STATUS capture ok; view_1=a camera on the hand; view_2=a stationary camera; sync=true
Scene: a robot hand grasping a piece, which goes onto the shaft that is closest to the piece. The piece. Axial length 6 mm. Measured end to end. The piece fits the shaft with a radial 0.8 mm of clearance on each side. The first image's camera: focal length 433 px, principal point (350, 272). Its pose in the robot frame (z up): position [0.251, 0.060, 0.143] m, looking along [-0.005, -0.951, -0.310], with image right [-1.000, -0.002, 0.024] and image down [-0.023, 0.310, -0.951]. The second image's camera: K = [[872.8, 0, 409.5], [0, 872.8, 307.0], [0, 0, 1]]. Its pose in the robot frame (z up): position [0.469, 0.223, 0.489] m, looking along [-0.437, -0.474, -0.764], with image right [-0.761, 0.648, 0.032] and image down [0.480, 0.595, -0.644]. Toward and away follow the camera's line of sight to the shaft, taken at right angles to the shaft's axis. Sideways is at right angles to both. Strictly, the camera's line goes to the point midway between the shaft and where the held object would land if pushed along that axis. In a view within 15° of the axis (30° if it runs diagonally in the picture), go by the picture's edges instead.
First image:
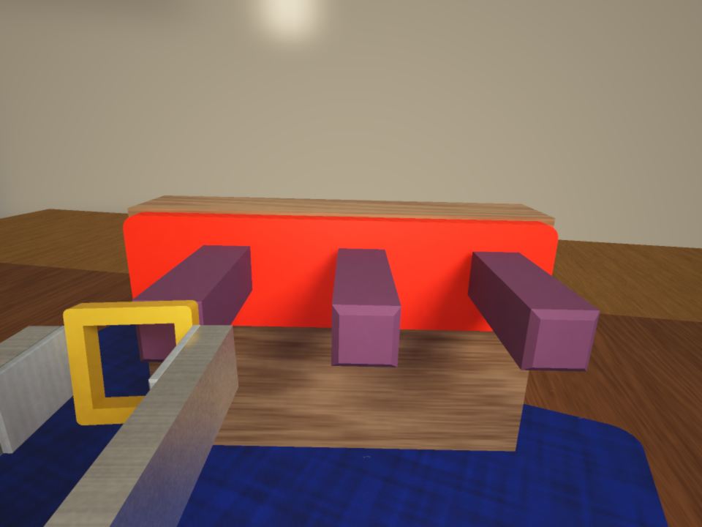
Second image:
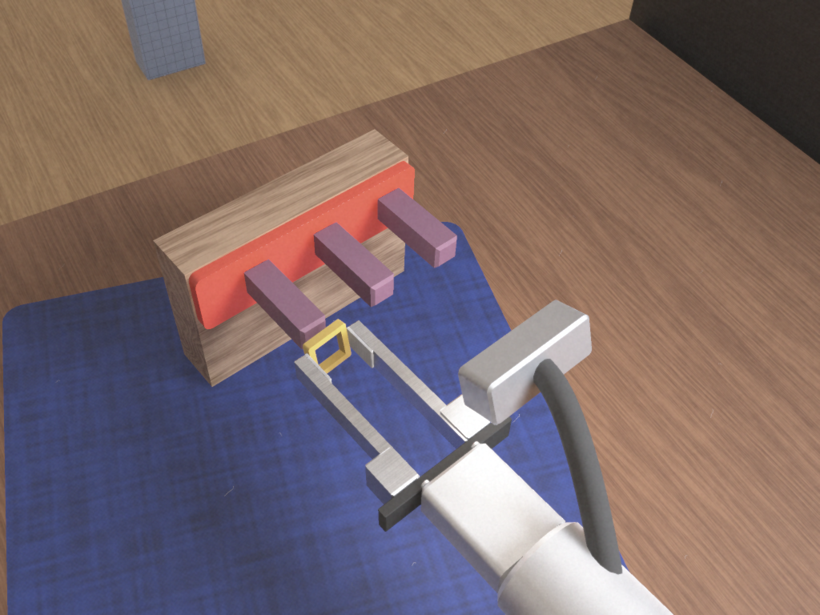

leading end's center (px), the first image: (143, 357)
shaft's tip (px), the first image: (167, 335)
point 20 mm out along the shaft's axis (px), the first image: (129, 377)
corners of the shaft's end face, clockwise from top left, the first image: (136, 310), (191, 311), (196, 360), (143, 359)
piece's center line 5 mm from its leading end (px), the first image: (134, 365)
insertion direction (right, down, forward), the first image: [0.00, -0.31, 0.95]
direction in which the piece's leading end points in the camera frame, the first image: [-0.07, -0.17, 0.98]
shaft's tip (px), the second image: (315, 334)
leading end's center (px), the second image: (324, 347)
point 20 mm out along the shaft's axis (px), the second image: (336, 356)
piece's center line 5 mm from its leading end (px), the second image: (329, 351)
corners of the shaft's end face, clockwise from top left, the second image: (304, 332), (324, 321), (325, 336), (306, 347)
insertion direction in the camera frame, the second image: [-0.65, -0.60, 0.47]
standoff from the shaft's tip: 10.5 mm
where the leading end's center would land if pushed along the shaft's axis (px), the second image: (313, 336)
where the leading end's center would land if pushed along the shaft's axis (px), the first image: (161, 337)
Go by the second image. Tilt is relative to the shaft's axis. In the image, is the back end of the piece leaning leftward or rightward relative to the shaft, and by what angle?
Rightward, 7°
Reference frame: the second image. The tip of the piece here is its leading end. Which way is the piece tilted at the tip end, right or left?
Left
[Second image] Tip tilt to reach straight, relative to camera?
6° toward the camera.
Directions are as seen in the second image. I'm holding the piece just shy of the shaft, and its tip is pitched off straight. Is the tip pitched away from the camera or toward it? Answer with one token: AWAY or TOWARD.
AWAY
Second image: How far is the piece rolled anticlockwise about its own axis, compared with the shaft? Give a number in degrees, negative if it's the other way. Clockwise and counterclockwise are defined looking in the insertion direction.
2
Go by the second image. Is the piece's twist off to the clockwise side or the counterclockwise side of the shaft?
counterclockwise
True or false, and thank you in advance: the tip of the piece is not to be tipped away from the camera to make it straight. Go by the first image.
True
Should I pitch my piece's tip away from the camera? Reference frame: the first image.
No.
